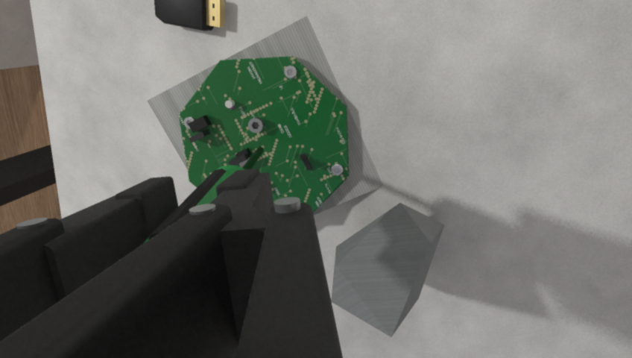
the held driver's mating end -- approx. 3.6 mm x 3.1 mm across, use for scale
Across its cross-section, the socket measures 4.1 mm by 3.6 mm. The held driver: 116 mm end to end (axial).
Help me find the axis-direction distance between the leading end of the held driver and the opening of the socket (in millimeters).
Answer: 8 mm
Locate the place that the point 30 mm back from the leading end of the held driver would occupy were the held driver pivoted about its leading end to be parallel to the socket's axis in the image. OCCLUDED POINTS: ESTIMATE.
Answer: (245, 163)
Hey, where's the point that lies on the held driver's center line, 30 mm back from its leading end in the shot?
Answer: (248, 166)
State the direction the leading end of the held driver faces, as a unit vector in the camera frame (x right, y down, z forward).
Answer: [0.02, -0.33, 0.94]
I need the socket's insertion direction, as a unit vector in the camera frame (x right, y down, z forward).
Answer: [0.06, -0.28, 0.96]
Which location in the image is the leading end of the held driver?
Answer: (260, 149)
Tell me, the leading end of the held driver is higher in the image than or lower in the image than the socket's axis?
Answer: lower
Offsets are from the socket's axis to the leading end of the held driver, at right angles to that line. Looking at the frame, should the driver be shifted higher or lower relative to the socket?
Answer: Higher
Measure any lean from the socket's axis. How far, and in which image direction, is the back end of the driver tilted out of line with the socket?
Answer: 2.2° to the right
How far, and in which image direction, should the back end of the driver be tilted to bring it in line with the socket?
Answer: 2.2° to the left
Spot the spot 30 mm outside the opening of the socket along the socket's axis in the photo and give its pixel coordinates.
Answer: (239, 135)
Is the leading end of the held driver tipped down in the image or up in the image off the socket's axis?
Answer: up
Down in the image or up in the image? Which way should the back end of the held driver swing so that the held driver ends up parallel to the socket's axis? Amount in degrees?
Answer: up, 2.6°
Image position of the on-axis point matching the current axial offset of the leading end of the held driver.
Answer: (251, 127)
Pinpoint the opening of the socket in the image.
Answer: (255, 125)
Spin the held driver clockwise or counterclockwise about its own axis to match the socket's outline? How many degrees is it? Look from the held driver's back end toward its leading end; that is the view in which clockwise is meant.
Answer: Unclear from this view: somewhere between 4.0° clockwise and 31.0° counterclockwise. I'd look again from closer, or from another side.
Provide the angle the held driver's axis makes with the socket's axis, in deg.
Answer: 3.4°
